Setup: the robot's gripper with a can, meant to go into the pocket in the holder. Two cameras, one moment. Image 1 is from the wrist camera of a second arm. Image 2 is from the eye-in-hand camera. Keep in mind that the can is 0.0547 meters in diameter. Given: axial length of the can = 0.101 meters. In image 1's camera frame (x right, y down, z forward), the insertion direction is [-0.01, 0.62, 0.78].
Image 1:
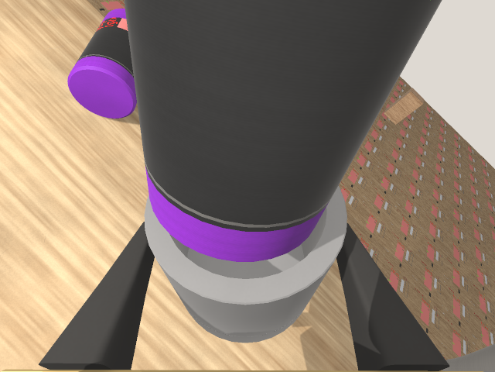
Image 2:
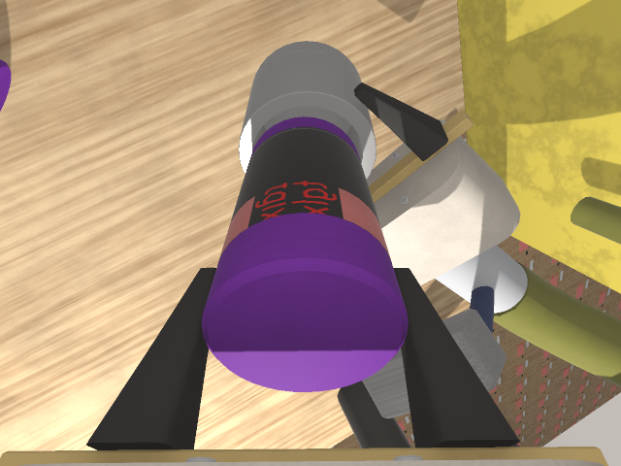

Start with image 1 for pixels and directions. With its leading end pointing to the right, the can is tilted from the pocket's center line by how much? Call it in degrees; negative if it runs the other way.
-9.1

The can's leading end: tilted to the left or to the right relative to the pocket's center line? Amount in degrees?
left, 9.1°

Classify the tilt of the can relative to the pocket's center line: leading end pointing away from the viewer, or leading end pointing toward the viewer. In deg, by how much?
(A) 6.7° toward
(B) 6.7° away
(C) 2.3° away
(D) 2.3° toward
A

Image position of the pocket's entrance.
[246, 199]

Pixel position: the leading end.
[237, 190]

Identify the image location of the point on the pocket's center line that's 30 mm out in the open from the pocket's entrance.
[246, 133]

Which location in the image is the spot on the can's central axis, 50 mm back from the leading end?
[270, 20]

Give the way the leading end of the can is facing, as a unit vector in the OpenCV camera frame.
[-0.16, 0.70, 0.69]

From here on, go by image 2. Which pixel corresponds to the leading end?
[305, 170]

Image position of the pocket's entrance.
[307, 158]

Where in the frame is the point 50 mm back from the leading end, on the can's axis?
[305, 228]

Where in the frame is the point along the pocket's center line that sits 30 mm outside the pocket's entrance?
[308, 198]

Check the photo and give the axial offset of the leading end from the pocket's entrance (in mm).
6.1 mm

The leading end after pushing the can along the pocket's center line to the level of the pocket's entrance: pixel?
[305, 162]

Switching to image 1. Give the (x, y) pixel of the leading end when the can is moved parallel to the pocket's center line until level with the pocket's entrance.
[237, 201]

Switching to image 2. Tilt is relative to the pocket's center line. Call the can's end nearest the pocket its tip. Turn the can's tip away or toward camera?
toward

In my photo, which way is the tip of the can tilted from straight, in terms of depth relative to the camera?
Away from the camera
